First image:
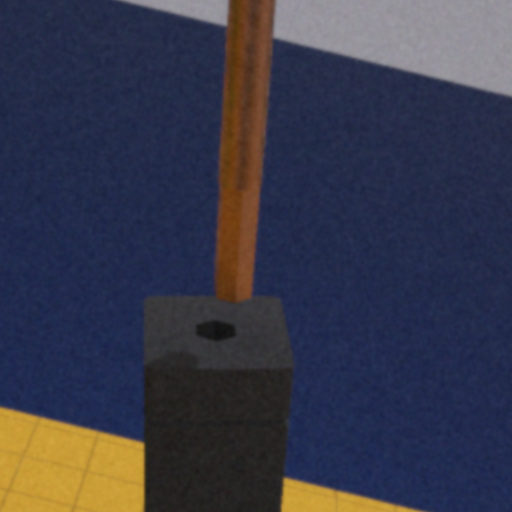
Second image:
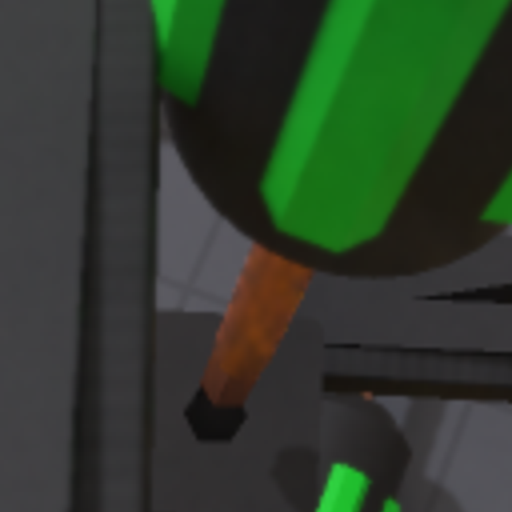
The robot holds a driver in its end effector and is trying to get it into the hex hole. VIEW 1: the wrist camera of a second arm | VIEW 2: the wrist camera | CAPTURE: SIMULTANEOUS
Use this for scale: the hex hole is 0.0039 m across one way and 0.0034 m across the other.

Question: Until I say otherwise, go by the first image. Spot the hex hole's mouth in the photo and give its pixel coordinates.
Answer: (215, 330)
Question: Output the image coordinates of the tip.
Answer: (232, 294)
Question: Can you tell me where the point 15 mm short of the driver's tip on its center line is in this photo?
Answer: (244, 119)
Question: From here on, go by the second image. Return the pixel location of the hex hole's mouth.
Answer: (215, 413)
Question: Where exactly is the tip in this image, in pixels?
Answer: (227, 382)
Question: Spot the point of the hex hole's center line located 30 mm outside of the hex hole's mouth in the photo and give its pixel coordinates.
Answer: (225, 310)
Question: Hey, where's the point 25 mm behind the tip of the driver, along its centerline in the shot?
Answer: (269, 289)
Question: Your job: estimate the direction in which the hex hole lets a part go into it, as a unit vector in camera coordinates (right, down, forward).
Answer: [-0.04, 0.38, 0.92]
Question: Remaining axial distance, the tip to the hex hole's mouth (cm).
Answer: 0.36 cm
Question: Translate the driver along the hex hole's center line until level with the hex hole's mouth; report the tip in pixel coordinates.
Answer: (226, 394)
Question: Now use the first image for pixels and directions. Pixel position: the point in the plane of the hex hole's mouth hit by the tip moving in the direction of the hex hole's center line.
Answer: (230, 333)
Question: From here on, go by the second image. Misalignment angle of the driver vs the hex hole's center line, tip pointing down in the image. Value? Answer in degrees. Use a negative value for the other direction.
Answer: 0
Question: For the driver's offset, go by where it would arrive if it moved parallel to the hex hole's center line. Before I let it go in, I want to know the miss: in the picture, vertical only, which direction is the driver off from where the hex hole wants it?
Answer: Up
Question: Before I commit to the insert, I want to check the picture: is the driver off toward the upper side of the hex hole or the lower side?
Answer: It's off toward the upper side in the picture.
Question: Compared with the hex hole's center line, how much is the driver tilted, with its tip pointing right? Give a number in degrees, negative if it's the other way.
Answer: -4
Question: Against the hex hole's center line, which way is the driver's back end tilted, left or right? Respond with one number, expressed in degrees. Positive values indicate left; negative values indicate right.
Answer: -4
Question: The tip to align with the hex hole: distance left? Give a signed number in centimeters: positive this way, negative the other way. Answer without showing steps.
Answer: 0.06
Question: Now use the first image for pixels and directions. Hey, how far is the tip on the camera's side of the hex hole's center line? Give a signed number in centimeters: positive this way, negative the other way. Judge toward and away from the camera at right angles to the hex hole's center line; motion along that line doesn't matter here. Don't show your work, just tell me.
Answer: 0.05
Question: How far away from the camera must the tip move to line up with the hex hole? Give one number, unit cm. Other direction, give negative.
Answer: 0.05
